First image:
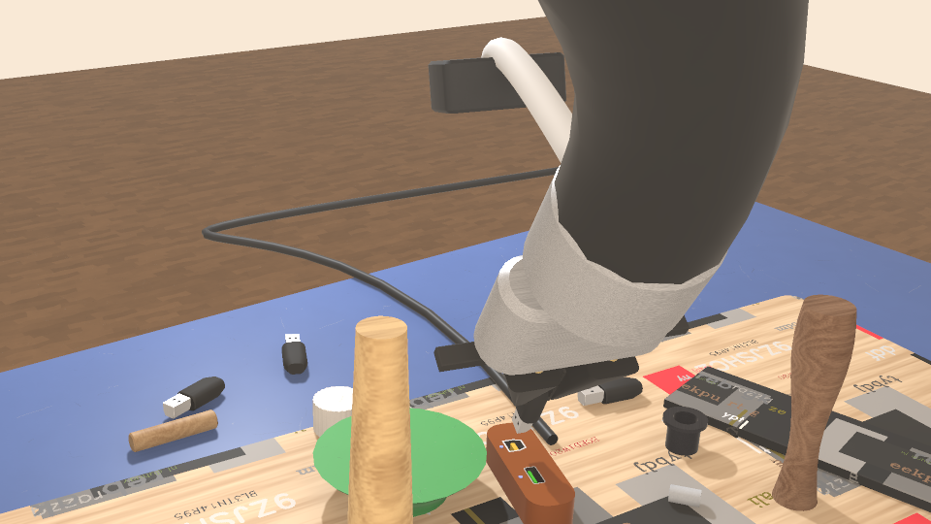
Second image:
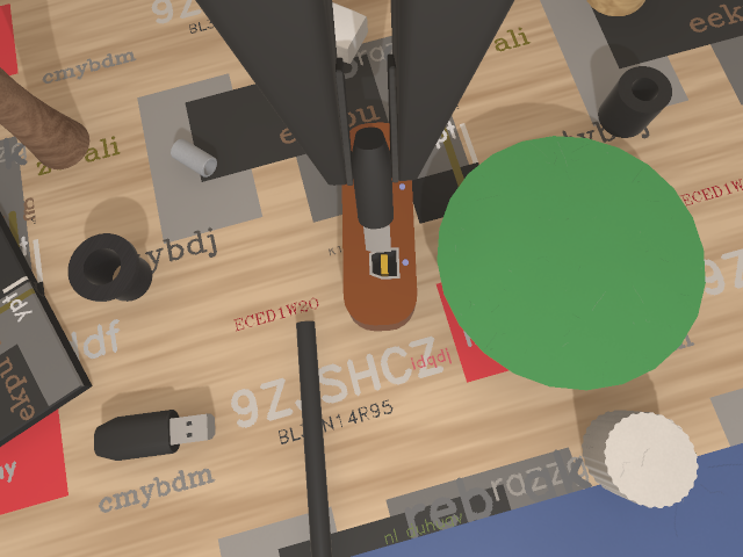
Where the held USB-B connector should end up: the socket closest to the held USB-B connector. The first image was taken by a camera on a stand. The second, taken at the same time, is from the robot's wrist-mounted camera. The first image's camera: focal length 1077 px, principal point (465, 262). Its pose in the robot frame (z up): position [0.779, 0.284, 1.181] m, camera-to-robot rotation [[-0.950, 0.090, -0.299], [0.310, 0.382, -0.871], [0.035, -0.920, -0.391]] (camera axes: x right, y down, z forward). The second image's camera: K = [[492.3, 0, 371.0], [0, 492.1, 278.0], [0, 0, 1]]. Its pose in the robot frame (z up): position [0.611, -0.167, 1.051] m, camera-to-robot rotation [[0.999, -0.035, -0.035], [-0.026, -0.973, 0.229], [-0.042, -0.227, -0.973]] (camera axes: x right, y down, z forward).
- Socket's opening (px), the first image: (514, 445)
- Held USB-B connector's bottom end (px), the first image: (521, 425)
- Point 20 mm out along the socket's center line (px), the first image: (516, 409)
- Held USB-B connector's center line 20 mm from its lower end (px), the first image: (531, 402)
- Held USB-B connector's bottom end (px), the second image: (378, 243)
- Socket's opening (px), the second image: (384, 263)
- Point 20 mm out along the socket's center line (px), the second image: (383, 245)
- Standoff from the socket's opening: 12.4 mm
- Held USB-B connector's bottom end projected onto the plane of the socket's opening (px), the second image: (379, 254)
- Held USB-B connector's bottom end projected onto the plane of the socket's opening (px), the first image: (519, 447)
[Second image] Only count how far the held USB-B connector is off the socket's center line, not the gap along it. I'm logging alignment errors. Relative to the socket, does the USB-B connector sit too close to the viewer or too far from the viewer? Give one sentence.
It sits too far from the viewer.
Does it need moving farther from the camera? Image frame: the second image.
No.
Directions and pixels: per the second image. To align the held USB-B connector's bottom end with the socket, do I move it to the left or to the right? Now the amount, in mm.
Right, 1.4 mm
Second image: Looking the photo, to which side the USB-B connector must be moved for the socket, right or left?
Right
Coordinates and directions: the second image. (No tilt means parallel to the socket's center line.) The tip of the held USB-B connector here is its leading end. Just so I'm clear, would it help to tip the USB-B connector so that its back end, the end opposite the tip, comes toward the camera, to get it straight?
Yes
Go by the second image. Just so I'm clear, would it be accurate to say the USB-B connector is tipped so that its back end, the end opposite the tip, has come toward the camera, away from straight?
No
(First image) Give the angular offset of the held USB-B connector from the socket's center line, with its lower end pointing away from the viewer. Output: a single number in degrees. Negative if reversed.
25.1
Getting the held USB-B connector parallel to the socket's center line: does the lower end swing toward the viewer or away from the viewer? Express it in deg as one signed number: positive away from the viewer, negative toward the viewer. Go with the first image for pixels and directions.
-25.1
